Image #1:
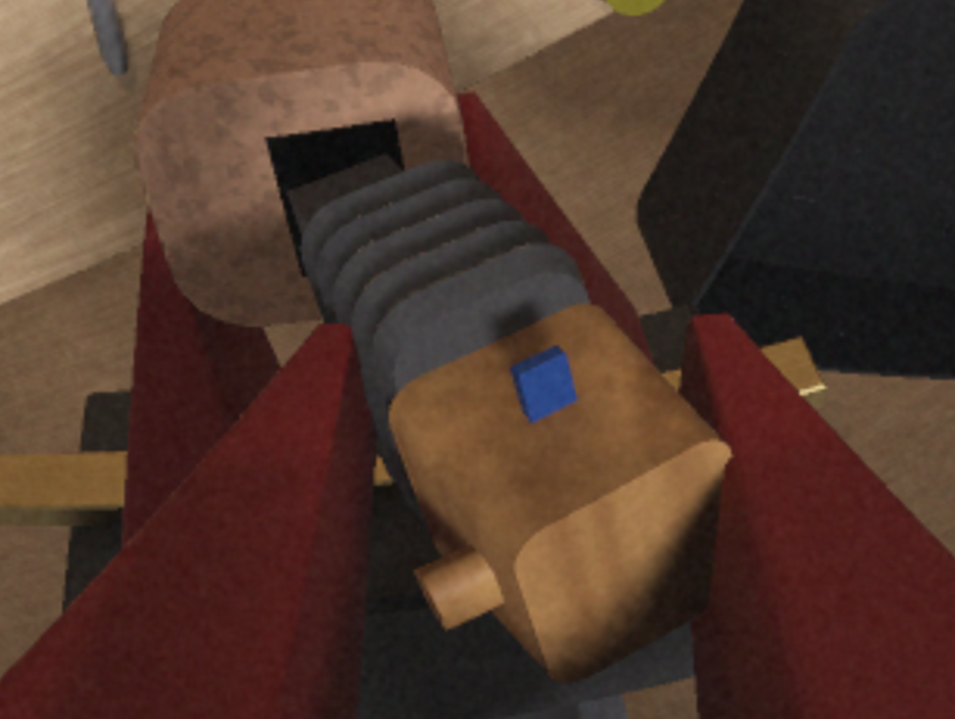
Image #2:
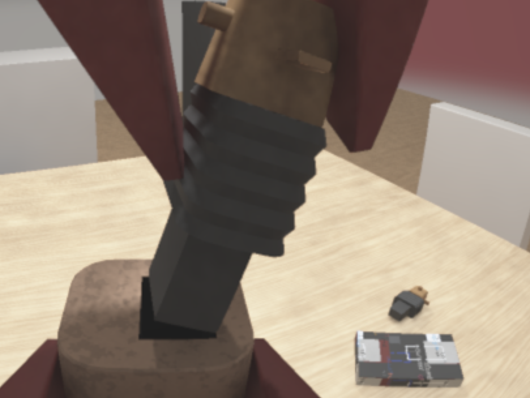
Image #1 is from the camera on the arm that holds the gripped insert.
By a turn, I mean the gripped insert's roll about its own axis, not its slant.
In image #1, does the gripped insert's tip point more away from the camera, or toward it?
Away
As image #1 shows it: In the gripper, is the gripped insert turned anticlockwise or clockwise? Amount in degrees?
Anticlockwise, 11°
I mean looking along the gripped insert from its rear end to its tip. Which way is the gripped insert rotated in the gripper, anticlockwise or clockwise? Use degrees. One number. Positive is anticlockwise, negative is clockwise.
11
